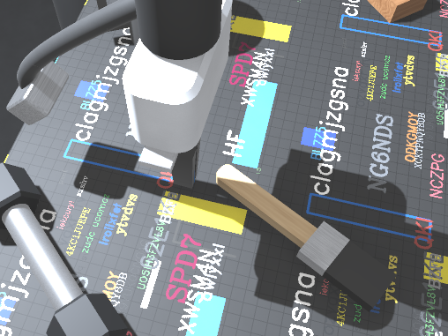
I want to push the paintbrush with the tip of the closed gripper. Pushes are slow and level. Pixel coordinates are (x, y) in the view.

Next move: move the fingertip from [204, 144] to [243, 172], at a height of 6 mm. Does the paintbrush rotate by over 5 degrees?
No
